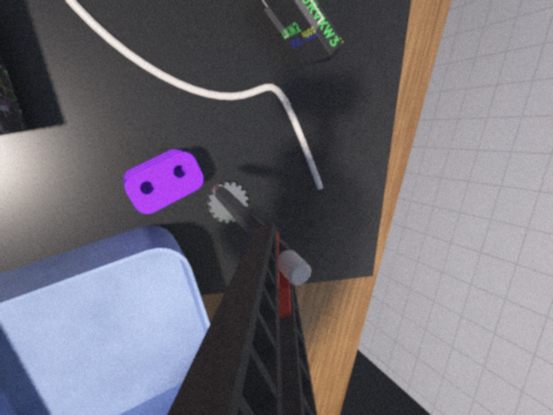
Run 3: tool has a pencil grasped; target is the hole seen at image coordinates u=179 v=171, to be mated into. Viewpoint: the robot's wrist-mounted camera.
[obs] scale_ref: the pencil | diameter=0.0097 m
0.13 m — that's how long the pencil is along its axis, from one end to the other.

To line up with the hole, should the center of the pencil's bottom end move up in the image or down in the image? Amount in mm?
up, 6.8 mm
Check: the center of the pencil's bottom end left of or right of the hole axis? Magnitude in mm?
right, 17.0 mm
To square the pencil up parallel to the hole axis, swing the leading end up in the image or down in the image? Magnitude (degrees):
down, 7°
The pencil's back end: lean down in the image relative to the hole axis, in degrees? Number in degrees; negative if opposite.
7
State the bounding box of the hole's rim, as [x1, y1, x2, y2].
[173, 164, 186, 178]
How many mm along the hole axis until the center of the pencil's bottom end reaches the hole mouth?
Hard to tell from nearly end-on: roughly 24 to 53 mm. A look from the side would settle it.
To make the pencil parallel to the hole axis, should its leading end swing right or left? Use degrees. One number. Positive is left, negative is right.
1
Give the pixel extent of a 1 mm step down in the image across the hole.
1.3
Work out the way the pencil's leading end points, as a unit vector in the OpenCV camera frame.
[-0.40, -0.31, 0.86]
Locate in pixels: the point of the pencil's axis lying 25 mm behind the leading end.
(224, 196)
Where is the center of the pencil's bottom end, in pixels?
(214, 185)
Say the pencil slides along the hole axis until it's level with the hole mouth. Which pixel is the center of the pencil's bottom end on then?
(201, 178)
